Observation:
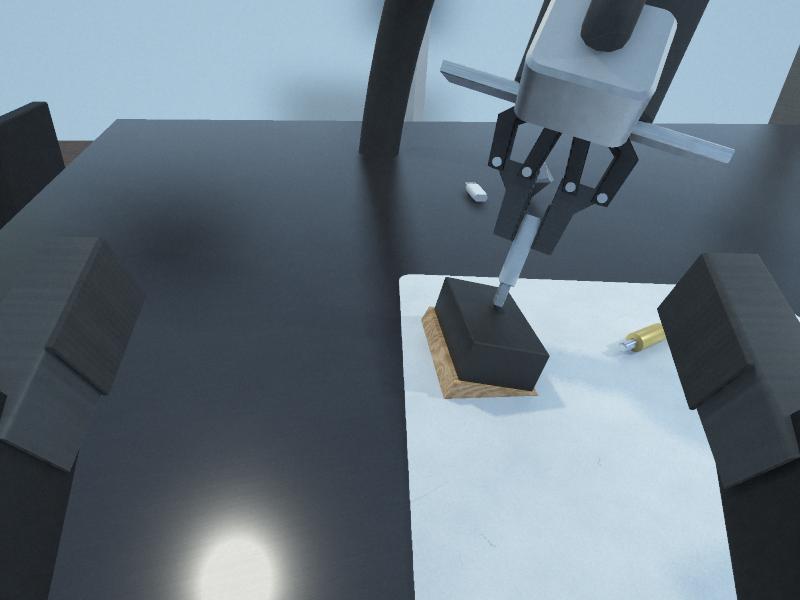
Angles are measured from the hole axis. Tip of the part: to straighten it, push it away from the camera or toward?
Away
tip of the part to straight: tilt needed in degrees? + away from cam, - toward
+14°
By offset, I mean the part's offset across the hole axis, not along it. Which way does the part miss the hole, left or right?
left
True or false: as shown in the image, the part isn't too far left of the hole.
False
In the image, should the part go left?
No
